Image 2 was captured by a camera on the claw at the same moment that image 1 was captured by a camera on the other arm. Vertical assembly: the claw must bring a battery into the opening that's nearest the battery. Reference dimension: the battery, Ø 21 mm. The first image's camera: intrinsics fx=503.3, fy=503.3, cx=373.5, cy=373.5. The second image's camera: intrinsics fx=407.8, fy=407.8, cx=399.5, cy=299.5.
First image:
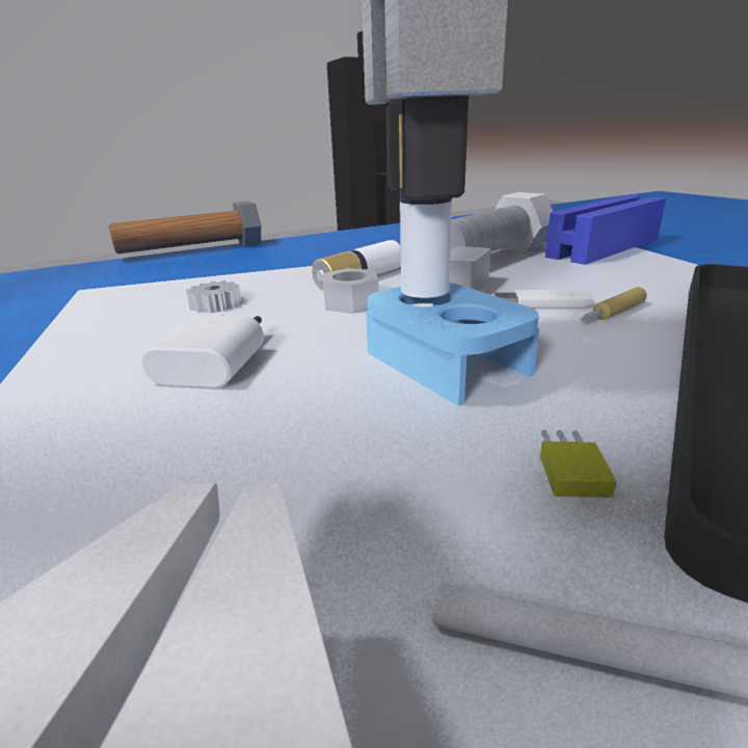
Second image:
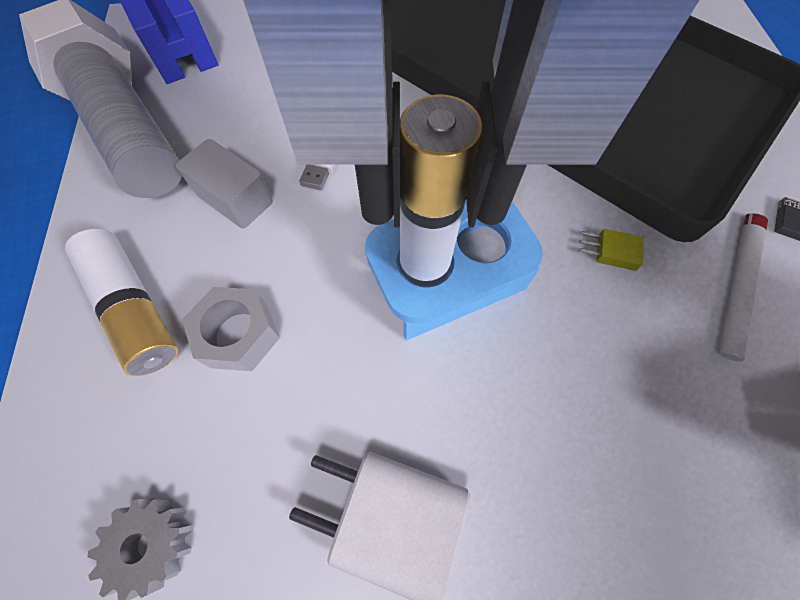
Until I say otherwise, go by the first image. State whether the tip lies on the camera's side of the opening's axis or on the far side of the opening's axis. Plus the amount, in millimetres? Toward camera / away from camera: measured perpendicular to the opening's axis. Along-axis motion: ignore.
far side, 0.2 mm
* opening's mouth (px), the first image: [425, 297]
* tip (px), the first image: [425, 290]
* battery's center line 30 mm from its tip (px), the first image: [425, 220]
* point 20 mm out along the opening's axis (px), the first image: [426, 252]
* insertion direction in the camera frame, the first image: [0.03, 0.89, 0.44]
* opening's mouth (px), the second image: [425, 261]
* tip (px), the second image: [425, 258]
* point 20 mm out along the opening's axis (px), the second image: [428, 235]
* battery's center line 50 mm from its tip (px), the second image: [434, 176]
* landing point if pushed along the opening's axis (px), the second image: [424, 261]
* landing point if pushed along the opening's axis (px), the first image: [424, 297]
